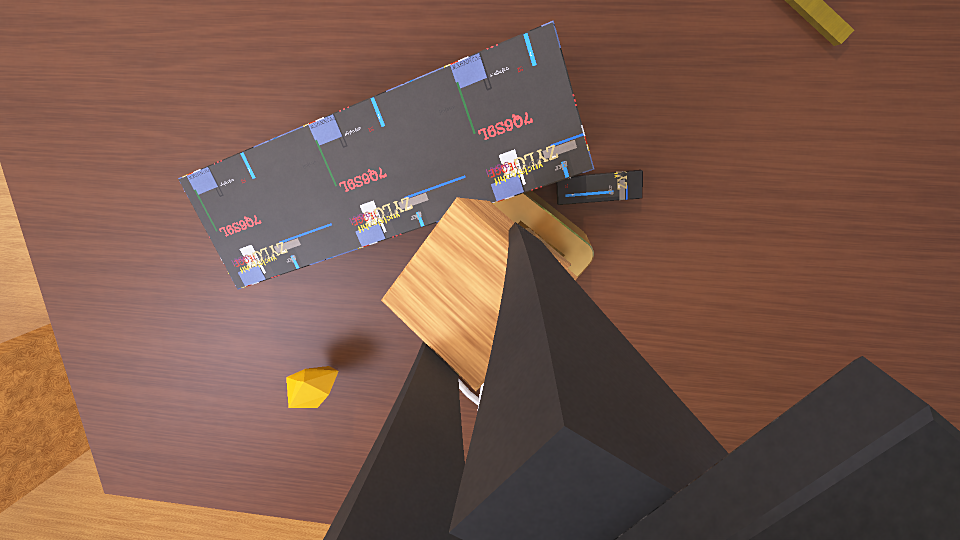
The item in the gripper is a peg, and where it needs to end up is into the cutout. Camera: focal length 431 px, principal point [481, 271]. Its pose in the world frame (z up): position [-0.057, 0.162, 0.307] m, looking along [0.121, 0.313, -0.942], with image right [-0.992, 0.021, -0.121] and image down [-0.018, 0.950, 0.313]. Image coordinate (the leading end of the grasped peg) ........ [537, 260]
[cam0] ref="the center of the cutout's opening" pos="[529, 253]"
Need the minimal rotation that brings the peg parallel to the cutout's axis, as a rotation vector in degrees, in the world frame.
[-11, -11, 0]
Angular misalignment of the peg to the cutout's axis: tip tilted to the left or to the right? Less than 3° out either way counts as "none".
right
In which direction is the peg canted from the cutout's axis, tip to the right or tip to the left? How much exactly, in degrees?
right, 11°
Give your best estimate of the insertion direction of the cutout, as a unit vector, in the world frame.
[0.00, 0.00, -1.00]
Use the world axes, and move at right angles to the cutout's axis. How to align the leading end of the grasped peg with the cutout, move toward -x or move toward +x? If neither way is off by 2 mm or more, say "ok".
+x
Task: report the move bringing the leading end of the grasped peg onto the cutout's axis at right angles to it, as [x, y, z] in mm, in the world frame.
[4.6, -2.3, 0.0]
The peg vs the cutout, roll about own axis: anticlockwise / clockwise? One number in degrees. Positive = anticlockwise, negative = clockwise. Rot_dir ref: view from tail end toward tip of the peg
0
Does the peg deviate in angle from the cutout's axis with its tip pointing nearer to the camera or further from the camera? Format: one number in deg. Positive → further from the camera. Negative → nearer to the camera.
11
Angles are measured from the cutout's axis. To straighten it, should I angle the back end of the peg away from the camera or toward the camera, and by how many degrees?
Away from the camera, 11 degrees
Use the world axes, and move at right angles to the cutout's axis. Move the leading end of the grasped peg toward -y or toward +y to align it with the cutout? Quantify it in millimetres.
-y, 2.3 mm
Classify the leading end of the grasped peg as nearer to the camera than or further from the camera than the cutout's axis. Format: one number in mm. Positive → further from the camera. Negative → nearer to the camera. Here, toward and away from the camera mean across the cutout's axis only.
2.3
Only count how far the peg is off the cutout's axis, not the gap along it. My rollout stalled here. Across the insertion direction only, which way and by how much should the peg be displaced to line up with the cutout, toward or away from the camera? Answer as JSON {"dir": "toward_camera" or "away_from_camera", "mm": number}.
{"dir": "toward_camera", "mm": 2.3}
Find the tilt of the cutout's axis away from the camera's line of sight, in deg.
16°
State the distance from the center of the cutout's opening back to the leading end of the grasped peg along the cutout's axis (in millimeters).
7.3 mm
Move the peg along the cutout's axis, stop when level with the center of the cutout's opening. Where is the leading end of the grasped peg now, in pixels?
[537, 257]
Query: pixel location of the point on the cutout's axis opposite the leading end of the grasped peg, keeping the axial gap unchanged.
[529, 256]
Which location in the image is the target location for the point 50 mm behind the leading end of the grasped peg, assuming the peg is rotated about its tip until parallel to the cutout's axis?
[537, 291]
